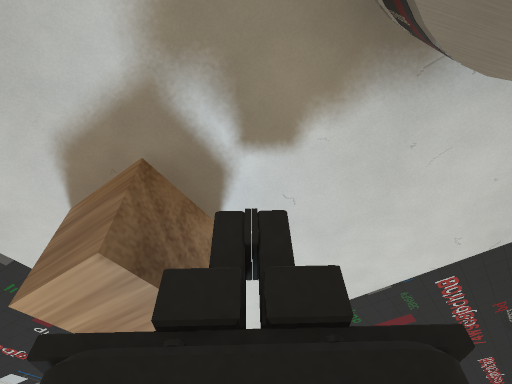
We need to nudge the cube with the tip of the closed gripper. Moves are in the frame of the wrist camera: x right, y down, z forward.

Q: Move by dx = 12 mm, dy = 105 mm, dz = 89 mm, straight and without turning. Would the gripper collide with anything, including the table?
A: No.
